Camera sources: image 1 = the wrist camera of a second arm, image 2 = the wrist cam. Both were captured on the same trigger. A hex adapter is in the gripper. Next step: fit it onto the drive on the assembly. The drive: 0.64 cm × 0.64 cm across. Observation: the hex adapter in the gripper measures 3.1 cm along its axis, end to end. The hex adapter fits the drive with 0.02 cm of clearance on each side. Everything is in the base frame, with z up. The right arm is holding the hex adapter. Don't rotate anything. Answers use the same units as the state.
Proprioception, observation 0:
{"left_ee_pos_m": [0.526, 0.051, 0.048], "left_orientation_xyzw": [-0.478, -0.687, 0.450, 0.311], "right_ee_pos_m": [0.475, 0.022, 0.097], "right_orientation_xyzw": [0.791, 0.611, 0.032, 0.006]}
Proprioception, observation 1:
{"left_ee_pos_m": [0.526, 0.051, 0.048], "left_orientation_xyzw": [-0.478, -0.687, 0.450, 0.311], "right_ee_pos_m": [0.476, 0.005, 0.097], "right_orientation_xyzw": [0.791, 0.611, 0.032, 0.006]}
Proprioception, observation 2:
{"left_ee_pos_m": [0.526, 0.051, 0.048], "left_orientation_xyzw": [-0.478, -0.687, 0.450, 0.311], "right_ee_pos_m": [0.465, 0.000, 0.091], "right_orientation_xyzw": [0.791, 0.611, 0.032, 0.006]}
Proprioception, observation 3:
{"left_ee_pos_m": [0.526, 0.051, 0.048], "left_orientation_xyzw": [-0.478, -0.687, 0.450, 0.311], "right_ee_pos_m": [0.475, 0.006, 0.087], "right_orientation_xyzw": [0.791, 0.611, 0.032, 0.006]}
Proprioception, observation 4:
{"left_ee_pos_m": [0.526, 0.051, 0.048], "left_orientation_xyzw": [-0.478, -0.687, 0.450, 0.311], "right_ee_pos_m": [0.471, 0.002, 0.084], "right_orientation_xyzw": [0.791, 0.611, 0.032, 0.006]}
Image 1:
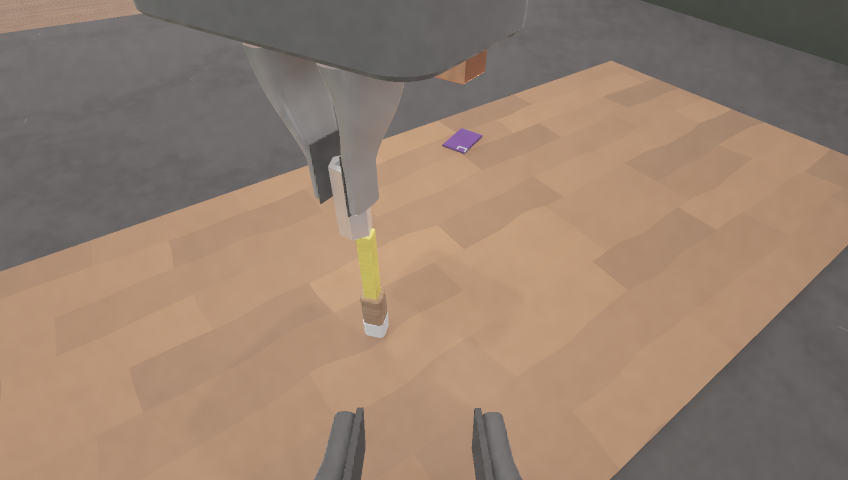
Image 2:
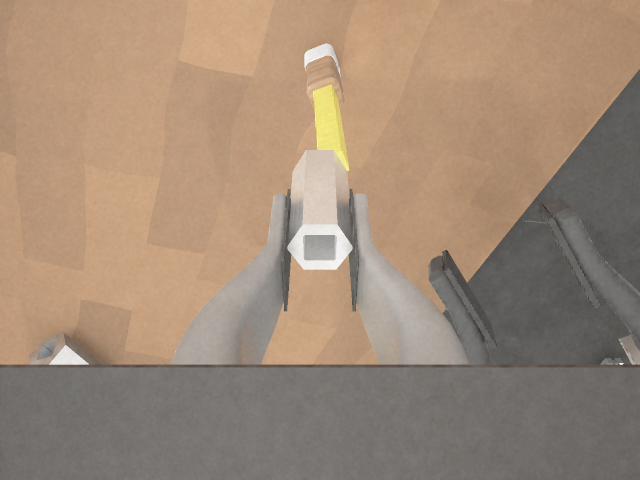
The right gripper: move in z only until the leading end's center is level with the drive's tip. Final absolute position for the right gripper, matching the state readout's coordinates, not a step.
[0.471, 0.002, 0.083]
